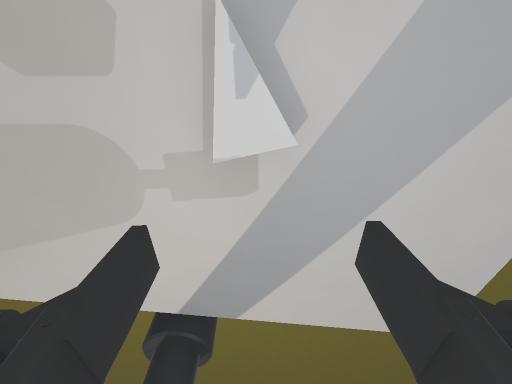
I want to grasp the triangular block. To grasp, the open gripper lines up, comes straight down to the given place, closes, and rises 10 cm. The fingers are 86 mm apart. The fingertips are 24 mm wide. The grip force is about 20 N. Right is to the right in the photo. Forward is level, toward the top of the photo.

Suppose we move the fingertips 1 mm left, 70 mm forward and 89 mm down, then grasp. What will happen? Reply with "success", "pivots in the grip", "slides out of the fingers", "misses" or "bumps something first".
success
